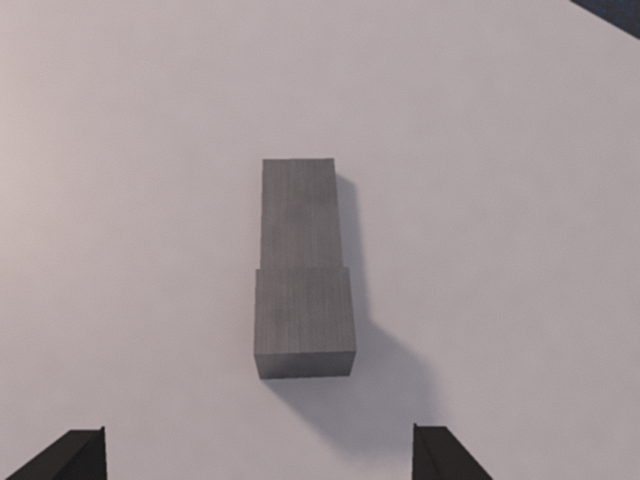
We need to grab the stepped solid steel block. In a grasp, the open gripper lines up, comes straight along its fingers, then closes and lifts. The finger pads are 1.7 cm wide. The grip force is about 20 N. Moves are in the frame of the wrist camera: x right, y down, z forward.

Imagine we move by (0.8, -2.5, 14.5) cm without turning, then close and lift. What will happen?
It's held firmly, and lifts cleanly.
